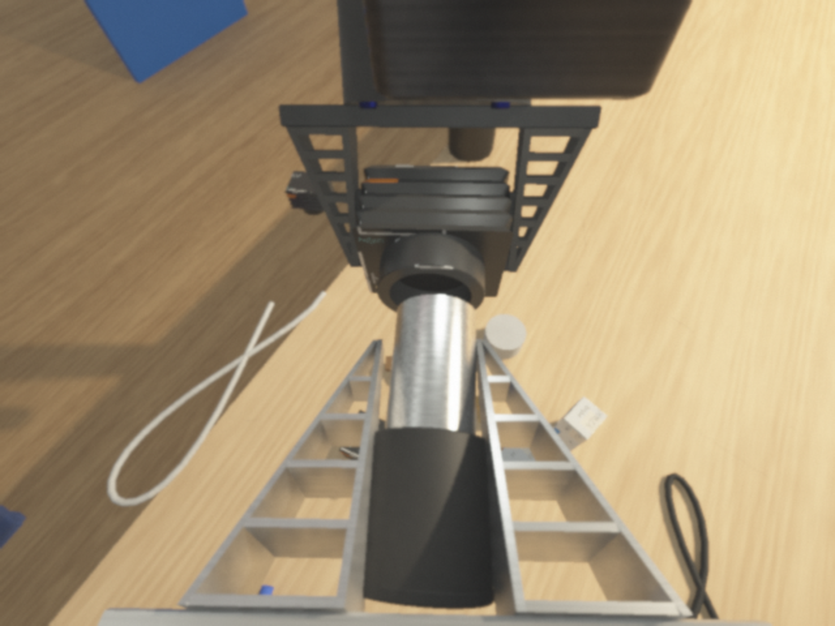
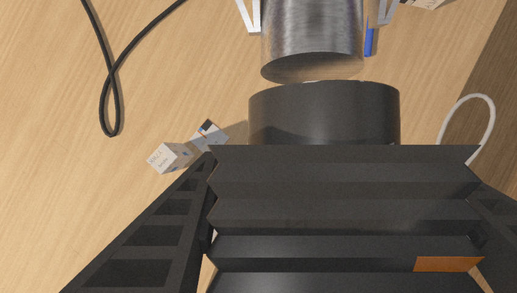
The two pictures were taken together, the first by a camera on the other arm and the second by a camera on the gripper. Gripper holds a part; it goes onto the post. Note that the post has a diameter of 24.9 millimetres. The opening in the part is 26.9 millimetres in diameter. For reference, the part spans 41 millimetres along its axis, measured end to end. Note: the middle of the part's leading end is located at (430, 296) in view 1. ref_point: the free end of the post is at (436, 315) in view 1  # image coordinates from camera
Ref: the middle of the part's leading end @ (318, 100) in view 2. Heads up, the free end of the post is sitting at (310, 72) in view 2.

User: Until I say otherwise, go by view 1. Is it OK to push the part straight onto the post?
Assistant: Not yet. Shift the part 2.2 mm right. Then slide it straight on.
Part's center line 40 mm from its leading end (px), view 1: (435, 204)
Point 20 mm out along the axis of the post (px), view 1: (438, 263)
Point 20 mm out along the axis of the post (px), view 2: (310, 152)
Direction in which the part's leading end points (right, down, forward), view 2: [0.00, -1.00, 0.04]
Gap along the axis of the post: 7.0 mm
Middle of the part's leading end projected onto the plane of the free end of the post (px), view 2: (318, 72)
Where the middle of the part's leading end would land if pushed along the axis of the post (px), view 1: (429, 315)
